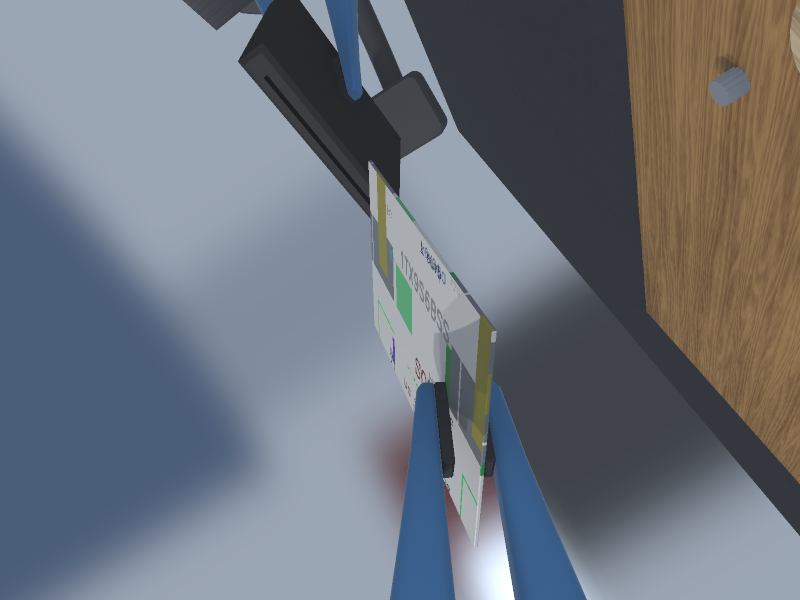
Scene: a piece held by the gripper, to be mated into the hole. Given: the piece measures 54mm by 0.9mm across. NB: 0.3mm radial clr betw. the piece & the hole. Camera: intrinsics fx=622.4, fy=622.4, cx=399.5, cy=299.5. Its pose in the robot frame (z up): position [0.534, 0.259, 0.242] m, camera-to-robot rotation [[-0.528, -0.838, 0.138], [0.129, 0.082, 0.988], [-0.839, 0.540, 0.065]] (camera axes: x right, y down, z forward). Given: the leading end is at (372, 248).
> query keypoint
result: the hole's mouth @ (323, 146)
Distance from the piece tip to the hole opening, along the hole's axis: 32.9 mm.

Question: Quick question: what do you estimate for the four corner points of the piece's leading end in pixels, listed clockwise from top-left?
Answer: (368, 165), (371, 165), (376, 320), (374, 320)
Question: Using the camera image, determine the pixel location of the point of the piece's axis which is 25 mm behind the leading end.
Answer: (395, 289)
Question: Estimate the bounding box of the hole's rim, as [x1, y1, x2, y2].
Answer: [265, 77, 373, 205]
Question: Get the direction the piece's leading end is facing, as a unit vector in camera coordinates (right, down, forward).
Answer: [-0.27, -0.50, 0.82]
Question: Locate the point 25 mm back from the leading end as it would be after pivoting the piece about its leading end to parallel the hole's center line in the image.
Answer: (368, 304)
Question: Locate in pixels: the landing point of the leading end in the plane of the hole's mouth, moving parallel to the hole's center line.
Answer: (377, 190)
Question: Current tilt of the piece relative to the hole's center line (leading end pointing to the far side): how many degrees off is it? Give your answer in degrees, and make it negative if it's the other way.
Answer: 12
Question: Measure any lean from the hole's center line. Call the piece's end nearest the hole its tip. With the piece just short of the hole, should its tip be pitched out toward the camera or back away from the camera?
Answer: Out toward the camera
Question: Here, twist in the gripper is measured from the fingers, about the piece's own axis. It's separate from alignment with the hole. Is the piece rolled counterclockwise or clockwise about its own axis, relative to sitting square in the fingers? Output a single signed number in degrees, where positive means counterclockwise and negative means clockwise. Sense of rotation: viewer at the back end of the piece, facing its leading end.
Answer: 1
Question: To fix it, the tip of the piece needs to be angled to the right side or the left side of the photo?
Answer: It needs to be angled to the right side.
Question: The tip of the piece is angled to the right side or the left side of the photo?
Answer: It is angled to the left side.
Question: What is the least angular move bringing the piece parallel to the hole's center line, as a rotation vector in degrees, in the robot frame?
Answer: [-14, 13, 0]
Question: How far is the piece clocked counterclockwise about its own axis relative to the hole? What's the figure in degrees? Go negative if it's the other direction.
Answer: -35
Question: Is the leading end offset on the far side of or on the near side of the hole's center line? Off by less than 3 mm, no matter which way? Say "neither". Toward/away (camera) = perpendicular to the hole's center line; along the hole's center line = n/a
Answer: far side
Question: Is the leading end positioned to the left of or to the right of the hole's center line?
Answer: right
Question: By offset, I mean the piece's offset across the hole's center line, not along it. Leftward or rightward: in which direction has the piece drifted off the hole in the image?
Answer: Rightward
